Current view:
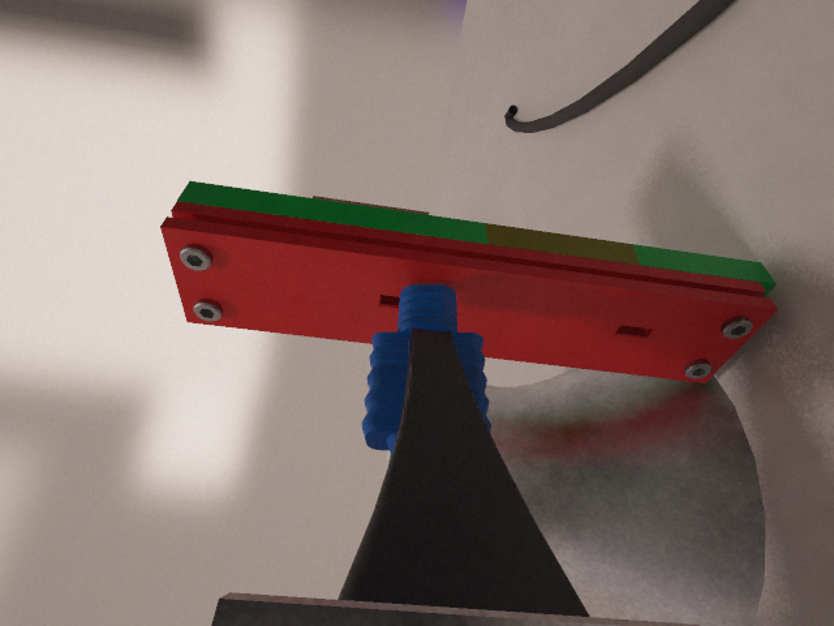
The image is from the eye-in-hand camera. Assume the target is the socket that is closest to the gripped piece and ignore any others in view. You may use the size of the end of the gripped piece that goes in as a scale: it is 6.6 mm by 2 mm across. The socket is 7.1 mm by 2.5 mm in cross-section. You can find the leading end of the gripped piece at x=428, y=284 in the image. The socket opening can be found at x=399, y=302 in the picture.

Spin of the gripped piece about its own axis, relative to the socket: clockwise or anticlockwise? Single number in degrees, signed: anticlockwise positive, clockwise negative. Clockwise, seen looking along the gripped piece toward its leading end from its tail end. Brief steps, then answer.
Across its leading end, its midline runs from x=410, y=284 to x=445, y=285
Matched to the socket, that would run from x=411, y=282 to x=445, y=287
So it's rolled about 9° anticlockwise
So: +9
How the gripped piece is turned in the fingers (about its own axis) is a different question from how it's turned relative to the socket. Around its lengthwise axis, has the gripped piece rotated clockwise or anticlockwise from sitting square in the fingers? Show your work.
Across its leading end, its midline runs from x=410, y=284 to x=445, y=285
Square in the fingers, that would run from x=411, y=282 to x=445, y=287
So it's rolled about 9° anticlockwise
So: Anticlockwise
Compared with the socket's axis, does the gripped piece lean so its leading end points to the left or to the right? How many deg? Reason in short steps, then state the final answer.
Leading end at x=428, y=284
10 mm back along its center line: x=427, y=323
If it were straight, that would be at x=427, y=323
The difference has a component of 0.0 px to the right
At about 5.66 px/mm, that's 0.0 / 5.66 = 0.0 mm
Its tail end leans asin(0.0 / 10) = 0° that way
So: 0°
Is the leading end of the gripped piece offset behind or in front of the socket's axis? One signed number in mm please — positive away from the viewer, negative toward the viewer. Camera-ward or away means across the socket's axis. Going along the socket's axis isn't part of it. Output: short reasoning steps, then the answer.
Leading end at x=428, y=284, socket at x=399, y=302
Gap along the axis ≈ 0.5 mm
Pushed straight in, it lands at x=428, y=283
Its miss has a component of 20.9 px toward the viewer
Scale that way ≈ 3.7 px/mm
Offset = 20.9 / 3.7 = 5.6 mm
So: -5.6
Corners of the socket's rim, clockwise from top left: x=381, y=296, x=417, y=300, x=415, y=309, x=380, y=305
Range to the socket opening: 9.7 cm
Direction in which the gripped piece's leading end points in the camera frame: [0.03, -0.72, 0.70]
